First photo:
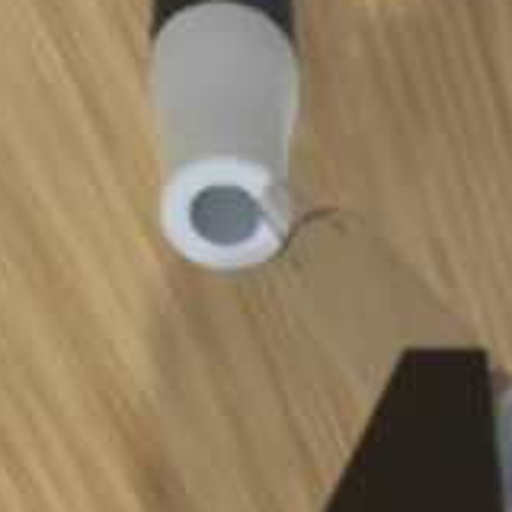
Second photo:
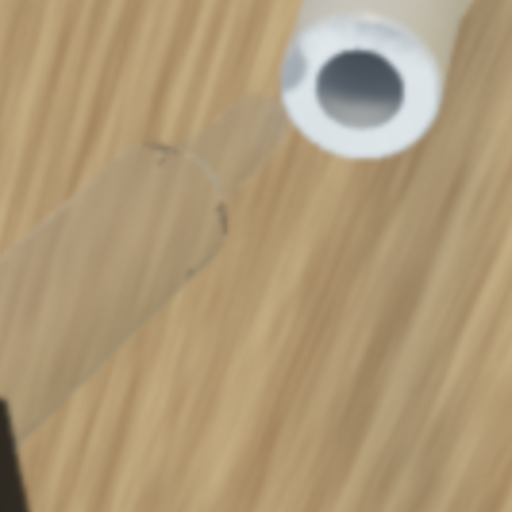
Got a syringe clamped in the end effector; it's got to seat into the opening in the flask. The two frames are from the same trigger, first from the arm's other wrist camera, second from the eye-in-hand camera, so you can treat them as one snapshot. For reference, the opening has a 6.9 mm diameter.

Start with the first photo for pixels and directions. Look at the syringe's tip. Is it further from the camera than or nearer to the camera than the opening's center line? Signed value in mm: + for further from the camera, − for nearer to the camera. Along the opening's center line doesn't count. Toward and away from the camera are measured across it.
-4.2
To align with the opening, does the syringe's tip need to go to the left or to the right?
Left
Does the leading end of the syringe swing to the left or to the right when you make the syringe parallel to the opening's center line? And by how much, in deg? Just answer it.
16° right
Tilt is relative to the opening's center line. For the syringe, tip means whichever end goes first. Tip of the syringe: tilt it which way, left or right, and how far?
16° to the right
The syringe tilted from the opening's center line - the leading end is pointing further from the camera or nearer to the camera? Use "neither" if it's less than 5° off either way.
Further
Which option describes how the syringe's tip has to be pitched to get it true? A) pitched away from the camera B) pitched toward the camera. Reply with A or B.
B
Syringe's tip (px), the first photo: (280, 202)
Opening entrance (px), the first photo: (225, 215)
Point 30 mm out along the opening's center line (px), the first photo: (226, 397)
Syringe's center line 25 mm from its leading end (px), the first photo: (372, 309)
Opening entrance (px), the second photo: (359, 90)
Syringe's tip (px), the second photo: (262, 120)
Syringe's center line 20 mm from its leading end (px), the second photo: (125, 245)
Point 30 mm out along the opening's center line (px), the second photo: (292, 322)
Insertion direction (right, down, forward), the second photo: [0.22, -0.69, 0.69]
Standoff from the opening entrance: 4.7 mm
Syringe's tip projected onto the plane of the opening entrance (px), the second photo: (273, 88)
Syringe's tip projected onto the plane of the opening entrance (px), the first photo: (279, 177)
